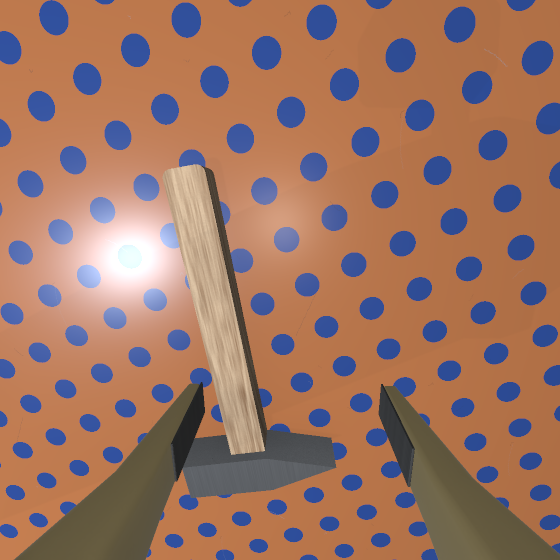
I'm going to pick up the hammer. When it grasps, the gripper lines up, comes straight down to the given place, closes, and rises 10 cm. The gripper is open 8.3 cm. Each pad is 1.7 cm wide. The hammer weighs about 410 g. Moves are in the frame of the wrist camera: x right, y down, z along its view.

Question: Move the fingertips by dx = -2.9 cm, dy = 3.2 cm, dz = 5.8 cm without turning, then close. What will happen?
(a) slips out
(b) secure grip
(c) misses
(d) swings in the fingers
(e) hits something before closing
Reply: b
